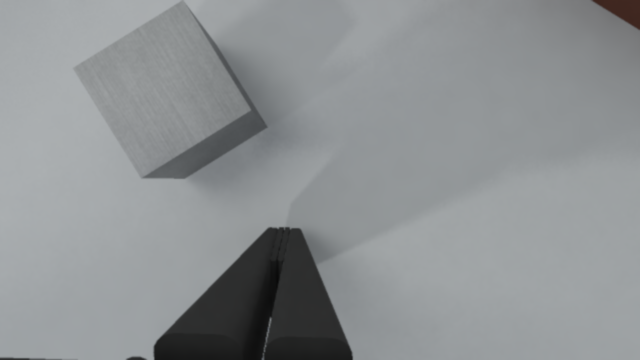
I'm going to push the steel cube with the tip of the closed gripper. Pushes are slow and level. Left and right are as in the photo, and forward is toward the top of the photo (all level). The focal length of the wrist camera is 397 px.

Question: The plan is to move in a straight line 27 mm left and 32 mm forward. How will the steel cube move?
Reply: It slides, and turns clockwise by about 20° (seen from above).

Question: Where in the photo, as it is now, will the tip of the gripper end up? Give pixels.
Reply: (199, 150)

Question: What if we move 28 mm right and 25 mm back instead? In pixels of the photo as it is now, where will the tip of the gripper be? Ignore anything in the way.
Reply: (372, 333)

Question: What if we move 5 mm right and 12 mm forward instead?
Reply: (298, 214)
